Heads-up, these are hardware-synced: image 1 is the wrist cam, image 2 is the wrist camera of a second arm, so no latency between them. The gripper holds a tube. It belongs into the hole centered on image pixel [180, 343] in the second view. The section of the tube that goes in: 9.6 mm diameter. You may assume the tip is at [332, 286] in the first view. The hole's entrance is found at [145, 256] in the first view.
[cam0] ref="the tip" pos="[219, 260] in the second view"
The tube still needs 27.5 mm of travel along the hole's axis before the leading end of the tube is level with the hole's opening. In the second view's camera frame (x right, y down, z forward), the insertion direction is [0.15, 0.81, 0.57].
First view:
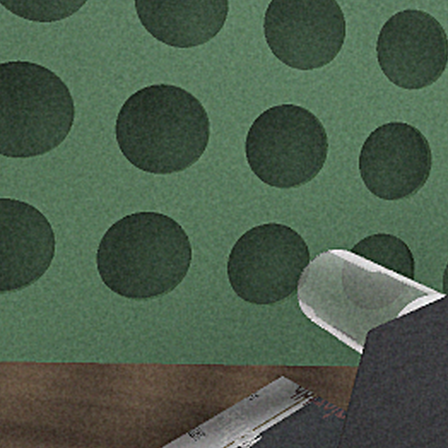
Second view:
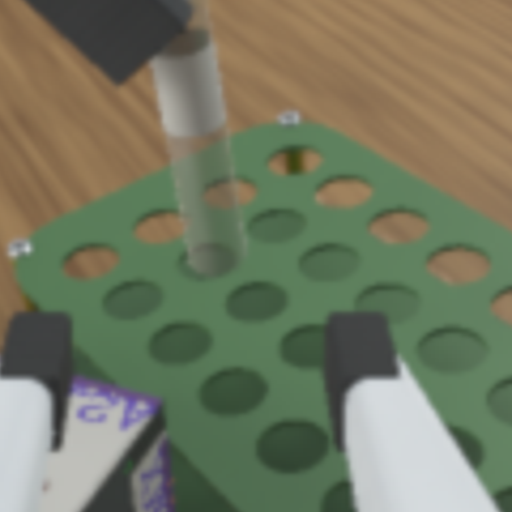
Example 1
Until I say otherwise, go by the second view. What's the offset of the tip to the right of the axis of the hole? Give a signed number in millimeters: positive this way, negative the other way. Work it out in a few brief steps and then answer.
Tip at [219, 260], hole at [180, 343]
Gap along the axis ≈ 27.5 mm
Pushed straight in, it lands at [240, 381]
Its miss has a component of 51.7 px right
Scale that way ≈ 5.42 px/mm
Offset = 51.7 / 5.42 = 9.5 mm
=> 9.5
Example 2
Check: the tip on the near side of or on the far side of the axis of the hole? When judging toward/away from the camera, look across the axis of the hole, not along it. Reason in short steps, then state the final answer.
The second view: tip at [219, 260], hole at [180, 343]
The first view: tip at [332, 286], hole at [145, 256]
Let g be the gap along the axis, d the offset away from the second view's camera, and s the offset to the right in the second view
s ≈ 9.5 mm
In the second view it looks 12.1 mm out along the axis: 0.77 g + 0.64 d - 0.02 s = 12.1
In the first view it looks 18.6 mm out along the axis: 0.26 g - 0.95 d - 0.18 s = 18.6
Solving: g = 27.5 mm, d = -13.9 mm
=> near side
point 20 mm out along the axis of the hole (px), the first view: [178, 285]
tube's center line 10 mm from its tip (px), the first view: [363, 304]
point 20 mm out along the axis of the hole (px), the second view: [162, 258]
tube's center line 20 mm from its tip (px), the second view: [201, 160]
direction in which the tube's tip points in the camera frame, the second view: [0.15, 0.81, 0.57]
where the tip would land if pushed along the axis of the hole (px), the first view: [264, 248]
